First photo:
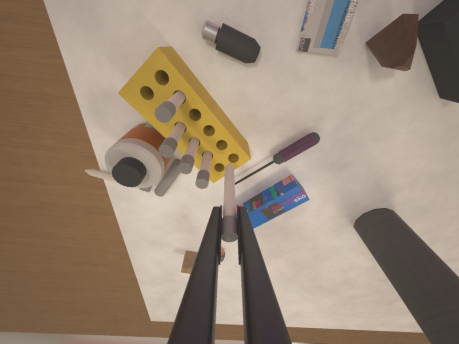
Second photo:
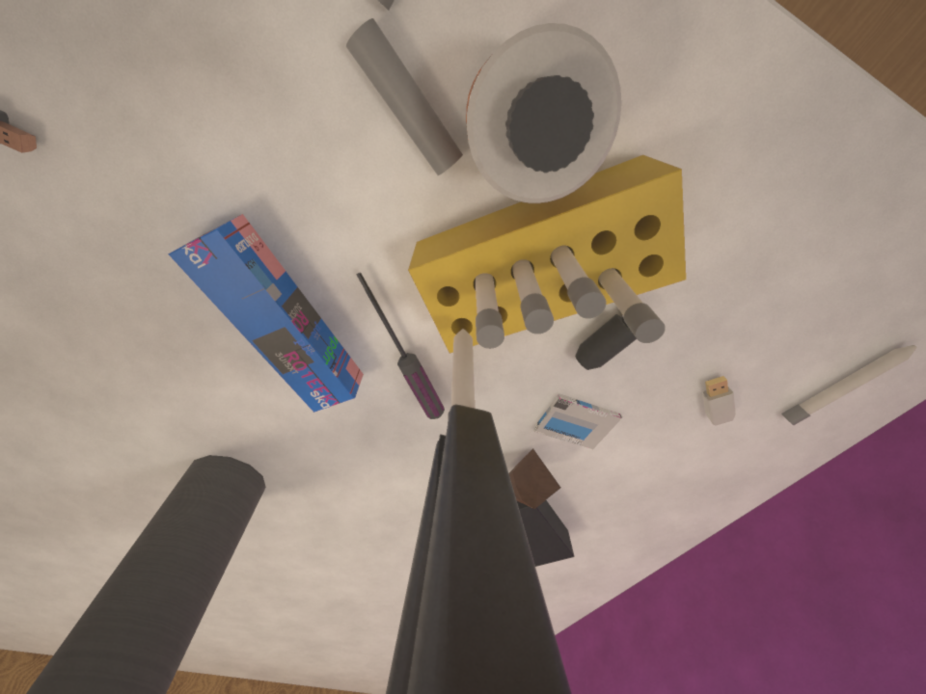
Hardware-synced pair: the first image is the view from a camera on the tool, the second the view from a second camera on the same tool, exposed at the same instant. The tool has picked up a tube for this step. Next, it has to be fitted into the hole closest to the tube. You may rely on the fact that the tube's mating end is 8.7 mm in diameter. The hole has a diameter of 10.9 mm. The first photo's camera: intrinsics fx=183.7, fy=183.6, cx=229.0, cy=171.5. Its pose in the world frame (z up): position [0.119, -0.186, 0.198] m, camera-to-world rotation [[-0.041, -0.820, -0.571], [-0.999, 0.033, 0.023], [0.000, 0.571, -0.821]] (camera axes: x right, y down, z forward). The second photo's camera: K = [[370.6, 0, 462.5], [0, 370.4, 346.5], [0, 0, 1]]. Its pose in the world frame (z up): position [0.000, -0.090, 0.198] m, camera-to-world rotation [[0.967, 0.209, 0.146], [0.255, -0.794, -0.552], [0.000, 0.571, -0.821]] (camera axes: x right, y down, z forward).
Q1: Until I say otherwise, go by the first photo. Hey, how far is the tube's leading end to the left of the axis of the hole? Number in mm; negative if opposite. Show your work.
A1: Leading end at (229, 164), hole at (233, 158)
Gap along the axis ≈ 10.0 mm
Pushed straight in, it lands at (229, 158)
Its miss has a component of 4.0 px to the left
Scale that way ≈ 0.99 px/mm
Offset = 4.0 / 0.99 = 4.0 mm
Final answer: 4.0

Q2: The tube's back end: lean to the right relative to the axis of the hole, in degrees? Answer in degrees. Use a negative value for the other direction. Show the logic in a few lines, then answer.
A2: Leading end at (229, 164)
50 mm back along its center line: (229, 200)
If it were straight, that would be at (229, 200)
The difference has a component of 0.0 px to the left
At about 1.35 px/mm, that's 0.0 / 1.35 = 0.0 mm
Its back end leans asin(0.0 / 50) = 0° that way
Final answer: 0
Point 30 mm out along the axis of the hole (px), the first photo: (234, 175)
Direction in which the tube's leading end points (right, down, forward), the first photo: [0.00, -0.57, 0.82]
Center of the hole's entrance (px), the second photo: (461, 327)
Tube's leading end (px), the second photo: (463, 331)
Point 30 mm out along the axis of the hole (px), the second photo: (461, 363)
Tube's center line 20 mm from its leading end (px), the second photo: (463, 355)
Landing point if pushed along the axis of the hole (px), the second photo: (463, 320)

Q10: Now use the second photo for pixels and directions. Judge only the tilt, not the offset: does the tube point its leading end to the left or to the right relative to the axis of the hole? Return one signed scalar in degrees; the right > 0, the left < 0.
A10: 0
